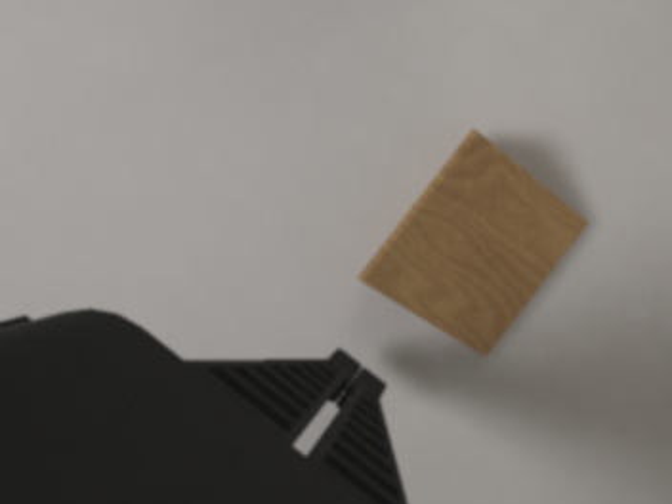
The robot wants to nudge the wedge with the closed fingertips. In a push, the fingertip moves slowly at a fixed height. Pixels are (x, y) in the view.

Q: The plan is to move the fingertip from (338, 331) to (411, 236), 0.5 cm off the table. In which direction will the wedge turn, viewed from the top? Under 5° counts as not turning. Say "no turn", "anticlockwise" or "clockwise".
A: clockwise
